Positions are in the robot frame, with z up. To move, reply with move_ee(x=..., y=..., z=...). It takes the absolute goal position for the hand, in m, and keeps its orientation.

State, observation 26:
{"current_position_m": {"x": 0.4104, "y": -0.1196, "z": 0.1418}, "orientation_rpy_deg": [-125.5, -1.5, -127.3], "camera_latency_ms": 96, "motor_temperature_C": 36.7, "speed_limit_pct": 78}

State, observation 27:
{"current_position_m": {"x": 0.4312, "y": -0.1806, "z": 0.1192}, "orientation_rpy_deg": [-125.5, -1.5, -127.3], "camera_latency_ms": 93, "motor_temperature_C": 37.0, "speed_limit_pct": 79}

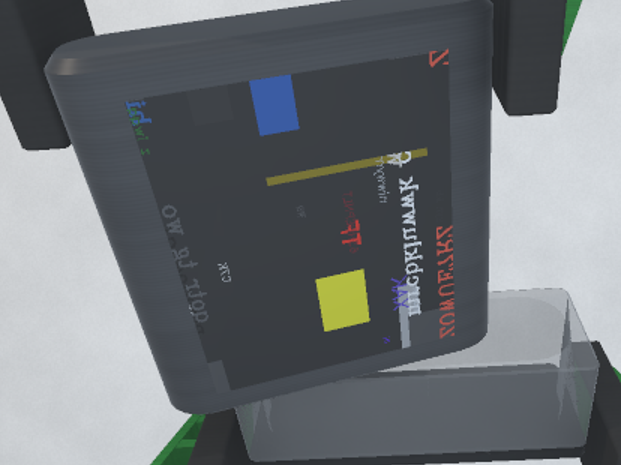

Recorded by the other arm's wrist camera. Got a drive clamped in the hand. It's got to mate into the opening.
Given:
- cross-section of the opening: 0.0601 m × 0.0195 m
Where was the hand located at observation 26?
{"x": 0.4104, "y": -0.1196, "z": 0.1418}
